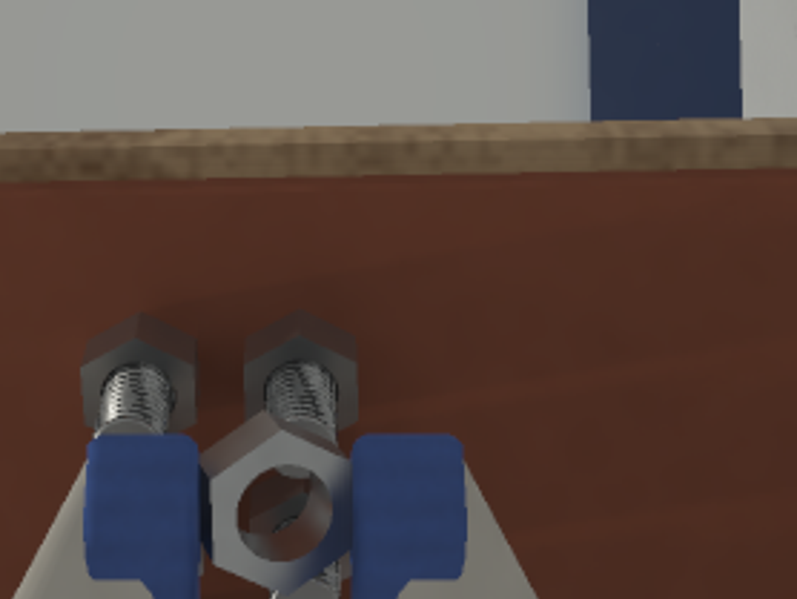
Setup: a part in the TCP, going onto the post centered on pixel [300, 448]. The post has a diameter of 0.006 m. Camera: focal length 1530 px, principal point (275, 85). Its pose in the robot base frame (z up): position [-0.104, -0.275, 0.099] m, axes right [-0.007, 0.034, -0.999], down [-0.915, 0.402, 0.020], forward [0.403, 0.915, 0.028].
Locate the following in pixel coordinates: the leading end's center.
(265, 488)

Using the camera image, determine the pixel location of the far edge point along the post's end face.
(299, 480)

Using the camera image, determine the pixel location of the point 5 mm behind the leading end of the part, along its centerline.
(284, 513)

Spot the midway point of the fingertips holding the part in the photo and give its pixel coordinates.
(275, 457)

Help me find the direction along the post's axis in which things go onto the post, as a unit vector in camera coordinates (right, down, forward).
[0.02, -0.33, 0.94]

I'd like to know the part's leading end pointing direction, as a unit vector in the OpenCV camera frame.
[-0.25, -0.07, 0.97]

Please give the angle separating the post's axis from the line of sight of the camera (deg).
32.6

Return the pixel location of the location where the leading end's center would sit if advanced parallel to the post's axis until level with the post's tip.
(270, 367)

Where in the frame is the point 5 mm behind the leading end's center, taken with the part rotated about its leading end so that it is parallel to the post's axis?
(263, 532)

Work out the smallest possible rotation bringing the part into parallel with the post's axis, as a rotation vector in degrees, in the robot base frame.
[-12, 11, -15]

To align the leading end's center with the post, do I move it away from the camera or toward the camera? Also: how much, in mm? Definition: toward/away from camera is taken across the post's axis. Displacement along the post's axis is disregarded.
7.2 mm away

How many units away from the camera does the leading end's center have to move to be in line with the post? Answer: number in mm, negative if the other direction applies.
7.2

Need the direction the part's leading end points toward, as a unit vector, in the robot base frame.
[0.45, 0.85, 0.28]

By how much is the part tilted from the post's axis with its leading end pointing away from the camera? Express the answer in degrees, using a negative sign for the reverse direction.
15.7

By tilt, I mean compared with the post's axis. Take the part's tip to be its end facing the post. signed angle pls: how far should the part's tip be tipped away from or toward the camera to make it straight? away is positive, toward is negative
-15.7°

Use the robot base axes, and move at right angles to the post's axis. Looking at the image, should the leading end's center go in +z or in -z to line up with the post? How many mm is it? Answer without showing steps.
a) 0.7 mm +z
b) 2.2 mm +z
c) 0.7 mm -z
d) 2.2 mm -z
d

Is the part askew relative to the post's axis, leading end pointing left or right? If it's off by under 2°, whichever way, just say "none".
Left

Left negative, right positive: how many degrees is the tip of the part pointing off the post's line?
-15.5°
